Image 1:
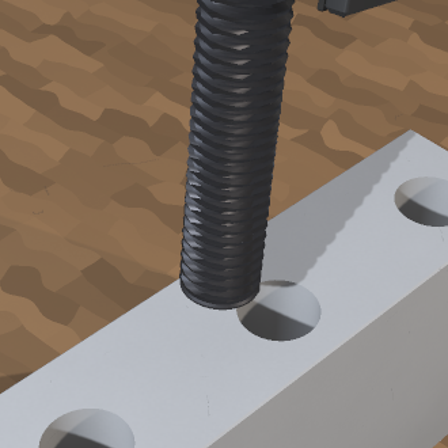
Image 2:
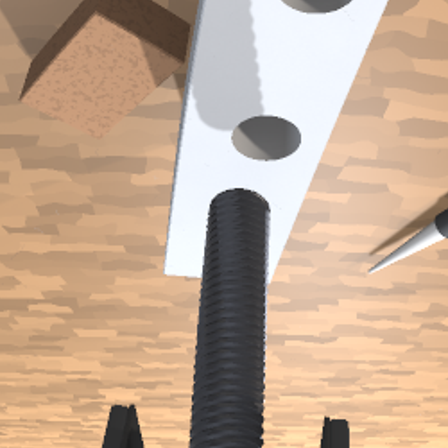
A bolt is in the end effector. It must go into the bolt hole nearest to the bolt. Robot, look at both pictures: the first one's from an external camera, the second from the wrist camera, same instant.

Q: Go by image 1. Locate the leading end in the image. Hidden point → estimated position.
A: (219, 285)

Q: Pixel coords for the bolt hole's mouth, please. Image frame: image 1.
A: (278, 309)

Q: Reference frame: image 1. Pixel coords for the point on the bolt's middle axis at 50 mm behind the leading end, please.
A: (241, 51)

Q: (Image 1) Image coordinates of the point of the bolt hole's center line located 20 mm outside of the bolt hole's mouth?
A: (283, 238)

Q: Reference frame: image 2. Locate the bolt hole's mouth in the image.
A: (266, 139)

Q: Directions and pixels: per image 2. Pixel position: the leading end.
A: (239, 207)

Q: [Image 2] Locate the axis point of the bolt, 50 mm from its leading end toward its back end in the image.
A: (229, 379)

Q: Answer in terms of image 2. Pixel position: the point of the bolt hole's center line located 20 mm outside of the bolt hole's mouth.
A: (264, 202)

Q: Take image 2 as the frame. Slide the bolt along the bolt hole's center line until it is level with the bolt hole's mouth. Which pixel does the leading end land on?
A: (241, 168)

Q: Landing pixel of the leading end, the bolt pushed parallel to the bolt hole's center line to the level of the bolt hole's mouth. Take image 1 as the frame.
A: (218, 331)

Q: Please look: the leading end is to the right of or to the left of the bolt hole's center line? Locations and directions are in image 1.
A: left

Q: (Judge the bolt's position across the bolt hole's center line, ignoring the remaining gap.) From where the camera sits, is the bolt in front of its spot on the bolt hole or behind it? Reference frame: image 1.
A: in front

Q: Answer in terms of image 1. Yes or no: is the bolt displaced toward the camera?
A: Yes

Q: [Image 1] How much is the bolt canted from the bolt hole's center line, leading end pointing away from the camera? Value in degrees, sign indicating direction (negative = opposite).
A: -6.3

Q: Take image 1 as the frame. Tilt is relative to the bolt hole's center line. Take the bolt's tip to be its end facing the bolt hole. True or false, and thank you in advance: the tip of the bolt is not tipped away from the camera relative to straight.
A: True

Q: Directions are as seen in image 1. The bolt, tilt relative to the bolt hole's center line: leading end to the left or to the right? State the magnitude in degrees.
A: left, 3.3°

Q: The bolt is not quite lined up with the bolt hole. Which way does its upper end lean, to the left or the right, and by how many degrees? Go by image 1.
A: To the right, 3.3°
